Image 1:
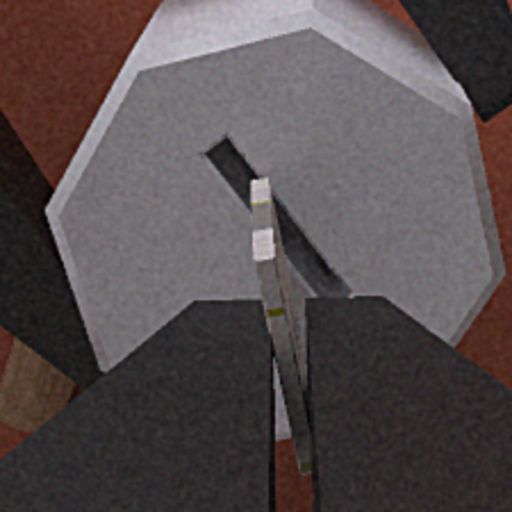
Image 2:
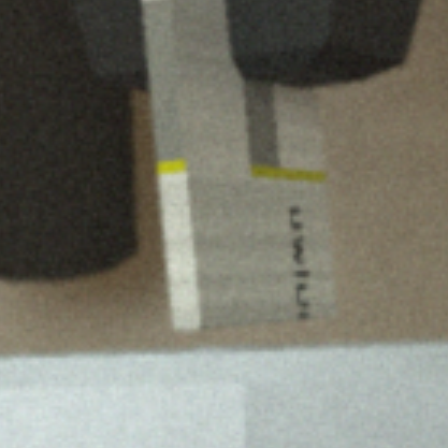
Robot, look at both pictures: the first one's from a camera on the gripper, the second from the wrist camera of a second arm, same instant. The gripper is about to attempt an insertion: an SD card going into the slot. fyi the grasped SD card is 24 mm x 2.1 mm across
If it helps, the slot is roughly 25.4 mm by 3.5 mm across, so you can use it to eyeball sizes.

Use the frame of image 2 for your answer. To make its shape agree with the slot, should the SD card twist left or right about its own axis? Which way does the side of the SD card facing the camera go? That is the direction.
right

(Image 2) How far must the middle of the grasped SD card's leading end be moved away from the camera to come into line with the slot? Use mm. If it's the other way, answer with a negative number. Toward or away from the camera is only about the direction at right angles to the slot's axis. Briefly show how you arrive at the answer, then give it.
Image 2: leading end at (261, 323), slot at (219, 349)
Image 1: leading end at (279, 271), slot at (279, 227)
Let g be the gap along the axis, d the offset away from image 2's camera, and s the offset to the right in image 2
s ≈ 3.1 mm
In image 2 it looks 1.8 mm out along the axis: 1.0 g + 0.01 d = 1.8
In image 1 it looks 5.5 mm out along the axis: 0.31 g + 0.74 d + 0.6 s = 5.5
Solving: g = 1.8 mm, d = 4.2 mm
Final answer: -4.2

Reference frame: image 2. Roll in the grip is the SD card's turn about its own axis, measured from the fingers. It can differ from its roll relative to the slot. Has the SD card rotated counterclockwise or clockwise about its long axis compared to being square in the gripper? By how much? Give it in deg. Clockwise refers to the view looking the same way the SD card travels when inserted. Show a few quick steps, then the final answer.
Across its leading end, its midline runs from (248, 324) to (274, 322)
Square in the fingers, that would run from (250, 324) to (273, 322)
So it's rolled about 10° counterclockwise
Final answer: counterclockwise, 10 degrees

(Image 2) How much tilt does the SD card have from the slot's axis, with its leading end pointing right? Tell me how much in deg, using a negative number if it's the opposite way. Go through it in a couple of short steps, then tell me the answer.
Leading end at (261, 323)
10 mm back along its center line: (249, 187)
If it were straight, that would be at (256, 187)
The difference has a component of 7.1 px left
At about 13.52 px/mm, that's 7.1 / 13.52 = 0.5 mm
Its tail end leans asin(0.5 / 10) = 3° that way, so its leading end points right
Final answer: 3
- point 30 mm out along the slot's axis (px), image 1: (276, 318)
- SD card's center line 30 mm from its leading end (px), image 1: (287, 361)
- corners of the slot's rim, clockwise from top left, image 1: (203, 154), (226, 137), (351, 296), (329, 311)
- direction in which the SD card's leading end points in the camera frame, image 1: [-0.08, -0.35, 0.93]
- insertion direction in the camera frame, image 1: [-0.04, -0.39, 0.92]
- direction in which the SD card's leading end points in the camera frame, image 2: [0.08, 0.99, 0.13]
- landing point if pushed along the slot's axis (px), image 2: (262, 347)
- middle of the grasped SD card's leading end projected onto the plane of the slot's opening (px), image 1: (279, 267)
